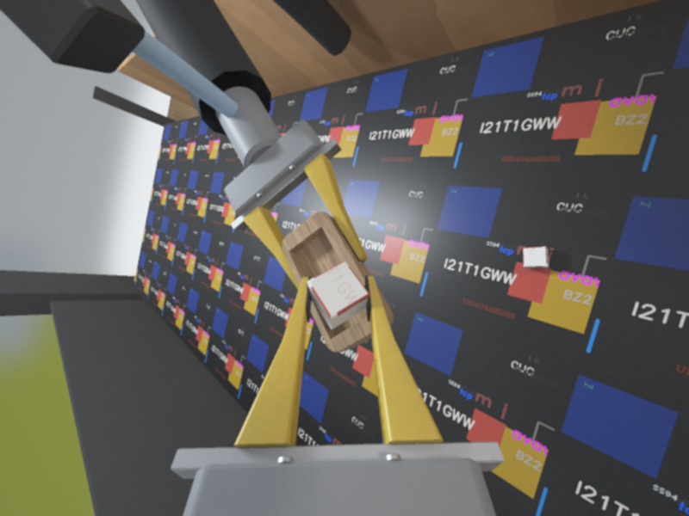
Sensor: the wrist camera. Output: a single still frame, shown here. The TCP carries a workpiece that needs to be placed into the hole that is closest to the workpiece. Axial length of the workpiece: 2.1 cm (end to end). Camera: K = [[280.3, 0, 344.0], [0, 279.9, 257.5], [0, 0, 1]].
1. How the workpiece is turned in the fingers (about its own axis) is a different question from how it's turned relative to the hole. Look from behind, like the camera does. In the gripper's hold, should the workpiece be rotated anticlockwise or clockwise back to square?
It should be rotated clockwise by 32 degrees.

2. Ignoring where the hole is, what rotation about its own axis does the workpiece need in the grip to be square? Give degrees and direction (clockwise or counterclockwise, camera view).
32° clockwise

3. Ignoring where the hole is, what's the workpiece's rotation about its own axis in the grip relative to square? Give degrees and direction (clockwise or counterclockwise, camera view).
32° counterclockwise

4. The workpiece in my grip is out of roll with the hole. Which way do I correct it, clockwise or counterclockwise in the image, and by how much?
Clockwise, by 7°.

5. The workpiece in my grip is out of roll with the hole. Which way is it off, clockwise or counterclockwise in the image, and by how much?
Counterclockwise, by 7°.

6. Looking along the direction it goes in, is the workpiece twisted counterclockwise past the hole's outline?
Yes.

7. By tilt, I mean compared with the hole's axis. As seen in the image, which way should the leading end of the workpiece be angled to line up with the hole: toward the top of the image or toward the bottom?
top

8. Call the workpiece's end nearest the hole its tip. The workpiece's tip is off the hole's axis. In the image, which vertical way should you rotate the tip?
Up

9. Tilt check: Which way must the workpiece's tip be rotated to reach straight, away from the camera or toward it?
The tip must be rotated 23° toward the camera.

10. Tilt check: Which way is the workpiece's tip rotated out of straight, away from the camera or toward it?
The tip is rotated 23° away from the camera.

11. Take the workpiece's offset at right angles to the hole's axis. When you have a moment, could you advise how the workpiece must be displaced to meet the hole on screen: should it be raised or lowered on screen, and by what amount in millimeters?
Lowered, 2 mm

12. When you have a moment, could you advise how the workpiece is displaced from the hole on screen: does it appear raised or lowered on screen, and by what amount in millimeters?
Raised, 2 mm

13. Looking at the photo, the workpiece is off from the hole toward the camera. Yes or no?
Yes

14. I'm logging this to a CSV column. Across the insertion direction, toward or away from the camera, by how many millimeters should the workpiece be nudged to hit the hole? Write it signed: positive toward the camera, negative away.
-8

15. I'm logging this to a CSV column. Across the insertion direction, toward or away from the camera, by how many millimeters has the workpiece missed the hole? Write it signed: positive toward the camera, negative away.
8
